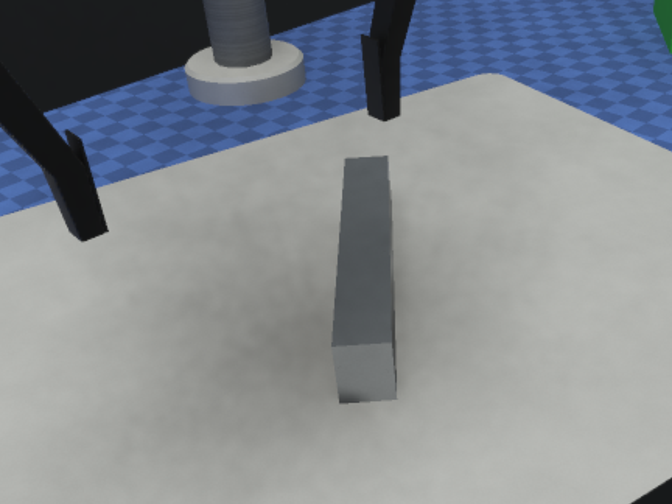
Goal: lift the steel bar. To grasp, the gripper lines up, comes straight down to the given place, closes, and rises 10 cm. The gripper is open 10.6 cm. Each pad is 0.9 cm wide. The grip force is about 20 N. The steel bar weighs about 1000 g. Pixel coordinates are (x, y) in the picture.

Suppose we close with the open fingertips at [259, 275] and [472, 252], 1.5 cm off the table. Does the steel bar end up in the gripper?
Yes
